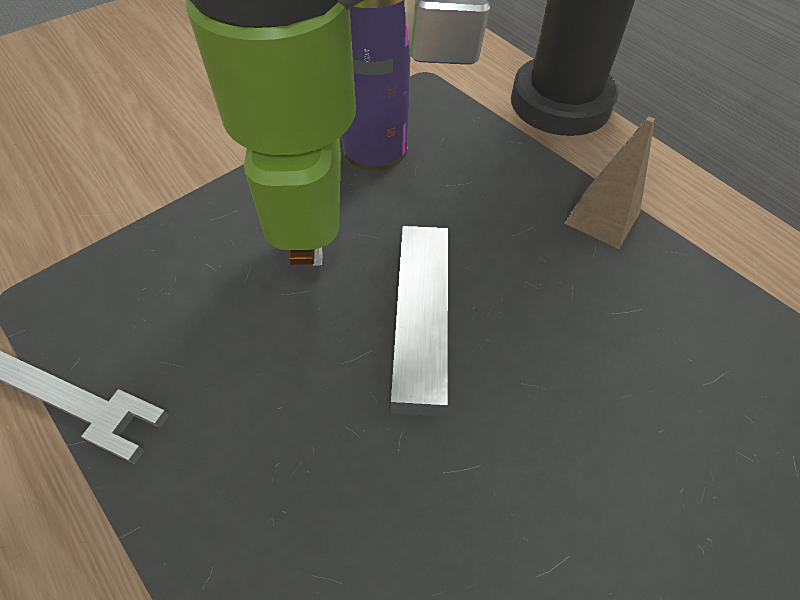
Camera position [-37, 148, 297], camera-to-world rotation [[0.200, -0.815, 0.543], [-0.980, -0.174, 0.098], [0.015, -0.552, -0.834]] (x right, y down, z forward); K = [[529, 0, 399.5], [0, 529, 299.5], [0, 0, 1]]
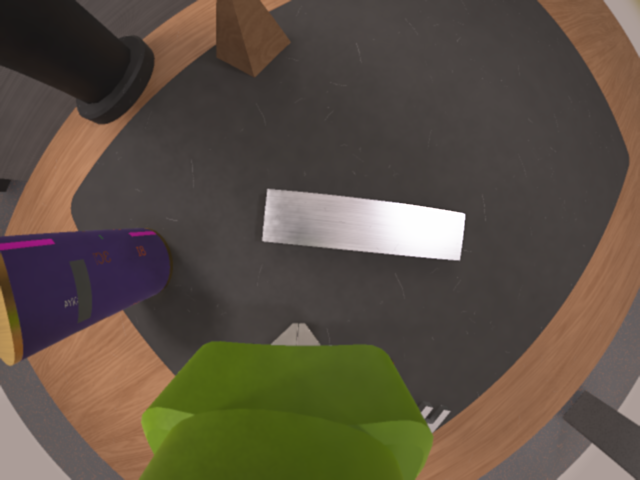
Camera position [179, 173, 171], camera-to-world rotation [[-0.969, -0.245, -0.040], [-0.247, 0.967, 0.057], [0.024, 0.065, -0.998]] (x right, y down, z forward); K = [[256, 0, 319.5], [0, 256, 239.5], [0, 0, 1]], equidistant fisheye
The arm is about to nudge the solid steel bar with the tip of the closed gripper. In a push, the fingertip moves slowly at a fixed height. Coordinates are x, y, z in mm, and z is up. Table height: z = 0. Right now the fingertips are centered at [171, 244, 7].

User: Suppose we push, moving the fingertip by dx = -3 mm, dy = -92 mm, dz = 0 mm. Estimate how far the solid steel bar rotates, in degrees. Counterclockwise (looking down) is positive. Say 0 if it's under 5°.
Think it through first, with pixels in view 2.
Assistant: The push goes from [299, 327] to [338, 194].
In view 2, it goes mostly up.
The center of mass is at [369, 225].
The push's line passes left of the center of mass.
Pushing up, left of the center of mass, turns it clockwise.
Answer: -30
